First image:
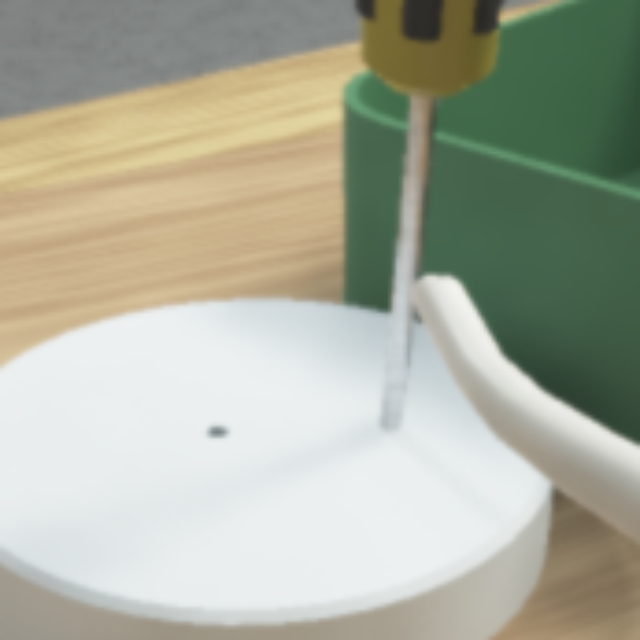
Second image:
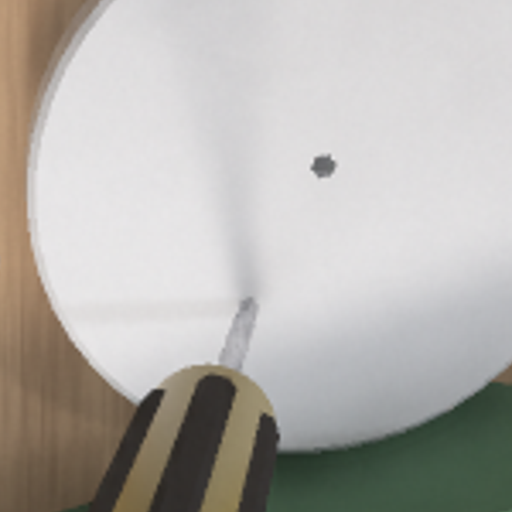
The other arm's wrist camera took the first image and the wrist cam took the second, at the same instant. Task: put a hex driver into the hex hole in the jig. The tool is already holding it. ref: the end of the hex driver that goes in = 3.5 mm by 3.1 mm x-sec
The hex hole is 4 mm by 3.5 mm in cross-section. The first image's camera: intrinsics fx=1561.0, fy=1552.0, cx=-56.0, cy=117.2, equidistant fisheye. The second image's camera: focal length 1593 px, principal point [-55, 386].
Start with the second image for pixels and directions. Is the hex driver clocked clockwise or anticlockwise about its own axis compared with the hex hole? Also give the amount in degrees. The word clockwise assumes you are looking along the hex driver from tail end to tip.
Can't tell exactly from this view: probably between 23 degrees clockwise and 14 degrees anticlockwise. A closer look or another angle would help.
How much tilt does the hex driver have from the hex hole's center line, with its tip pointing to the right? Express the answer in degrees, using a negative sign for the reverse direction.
13
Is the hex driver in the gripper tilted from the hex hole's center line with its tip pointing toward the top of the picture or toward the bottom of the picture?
down
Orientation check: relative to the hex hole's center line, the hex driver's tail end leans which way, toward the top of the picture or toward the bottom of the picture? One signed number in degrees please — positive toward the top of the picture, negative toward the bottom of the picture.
3
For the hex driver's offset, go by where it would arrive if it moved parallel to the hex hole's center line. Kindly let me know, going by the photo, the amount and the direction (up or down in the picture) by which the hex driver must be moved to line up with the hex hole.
Up, 23.7 mm
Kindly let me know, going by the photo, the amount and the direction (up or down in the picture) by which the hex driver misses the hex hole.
Down, 23.7 mm
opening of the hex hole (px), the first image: [216, 431]
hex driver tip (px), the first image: [390, 425]
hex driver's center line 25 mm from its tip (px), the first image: [405, 294]
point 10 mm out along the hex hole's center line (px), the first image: [215, 373]
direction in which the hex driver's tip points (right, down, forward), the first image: [0.09, 0.84, 0.53]
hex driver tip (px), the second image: [248, 307]
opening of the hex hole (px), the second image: [323, 166]
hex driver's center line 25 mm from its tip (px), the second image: [235, 348]
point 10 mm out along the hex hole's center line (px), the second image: [336, 180]
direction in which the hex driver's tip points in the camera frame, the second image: [0.26, -0.29, 0.92]
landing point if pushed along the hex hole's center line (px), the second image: [248, 306]
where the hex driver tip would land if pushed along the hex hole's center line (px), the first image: [390, 427]
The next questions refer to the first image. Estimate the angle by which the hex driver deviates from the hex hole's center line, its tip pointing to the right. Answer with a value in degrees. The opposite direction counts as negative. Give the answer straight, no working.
-3
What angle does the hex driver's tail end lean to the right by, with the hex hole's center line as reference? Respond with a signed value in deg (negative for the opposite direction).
3
